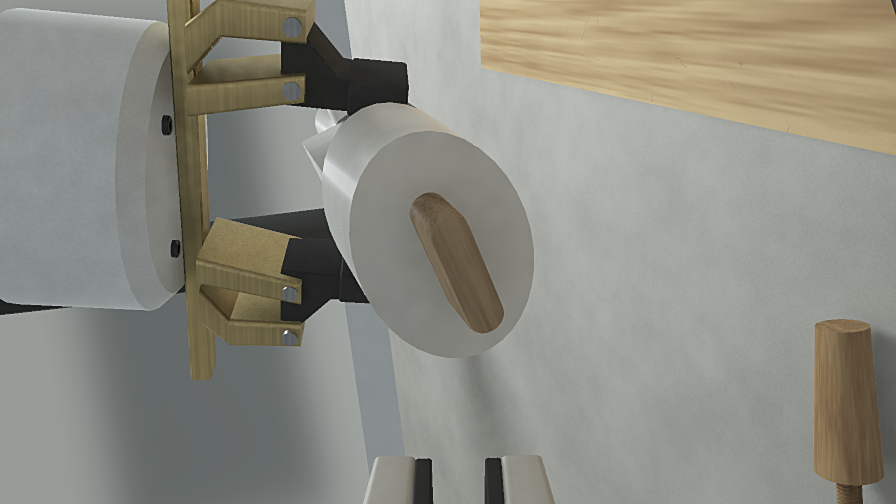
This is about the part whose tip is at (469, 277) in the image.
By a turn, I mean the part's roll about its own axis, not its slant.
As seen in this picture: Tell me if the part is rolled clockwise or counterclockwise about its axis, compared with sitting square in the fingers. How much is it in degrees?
counterclockwise, 27 degrees

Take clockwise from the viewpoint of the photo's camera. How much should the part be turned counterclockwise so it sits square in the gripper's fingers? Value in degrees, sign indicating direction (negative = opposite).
-27

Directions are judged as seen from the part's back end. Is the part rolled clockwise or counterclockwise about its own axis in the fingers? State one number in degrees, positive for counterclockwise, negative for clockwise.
-27

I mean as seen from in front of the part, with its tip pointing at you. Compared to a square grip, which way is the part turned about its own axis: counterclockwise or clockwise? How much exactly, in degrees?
counterclockwise, 27 degrees
